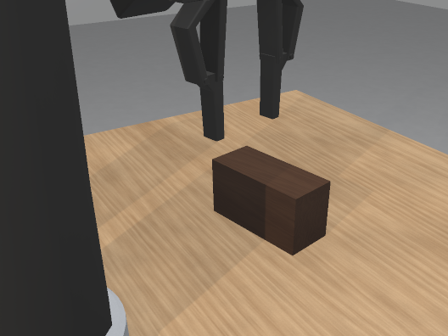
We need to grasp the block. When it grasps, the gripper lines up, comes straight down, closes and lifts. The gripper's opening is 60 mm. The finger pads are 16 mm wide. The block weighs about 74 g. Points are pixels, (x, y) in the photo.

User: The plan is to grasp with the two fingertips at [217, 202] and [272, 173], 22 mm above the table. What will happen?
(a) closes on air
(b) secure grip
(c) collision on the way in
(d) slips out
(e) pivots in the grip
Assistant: b
